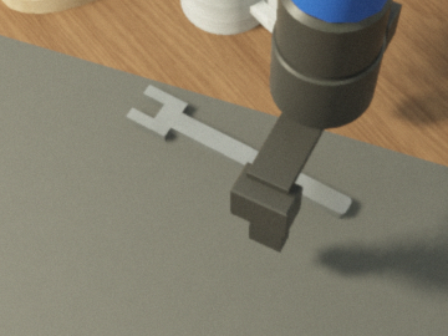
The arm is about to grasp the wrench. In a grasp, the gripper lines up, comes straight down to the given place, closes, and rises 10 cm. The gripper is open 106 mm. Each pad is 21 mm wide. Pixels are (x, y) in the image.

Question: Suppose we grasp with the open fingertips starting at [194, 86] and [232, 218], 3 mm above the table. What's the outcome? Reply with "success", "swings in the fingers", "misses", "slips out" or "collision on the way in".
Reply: success
